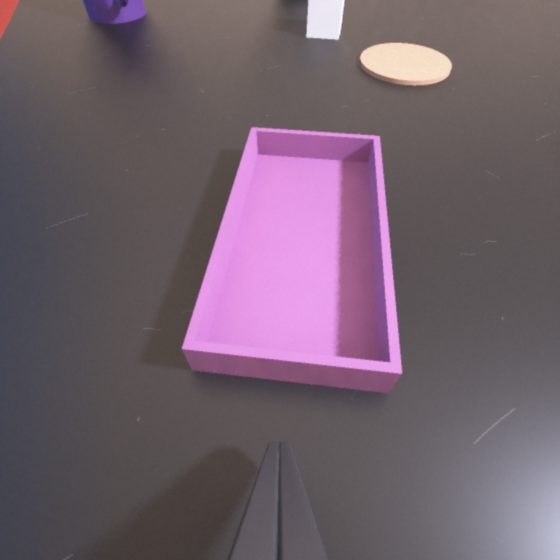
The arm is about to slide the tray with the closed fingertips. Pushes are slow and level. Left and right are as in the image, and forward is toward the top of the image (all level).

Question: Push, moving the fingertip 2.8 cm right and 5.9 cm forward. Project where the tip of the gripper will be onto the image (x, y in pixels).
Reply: (341, 309)

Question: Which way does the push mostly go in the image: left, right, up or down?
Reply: up

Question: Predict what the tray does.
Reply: It slides, and turns counterclockwise by about 10° (seen from above).
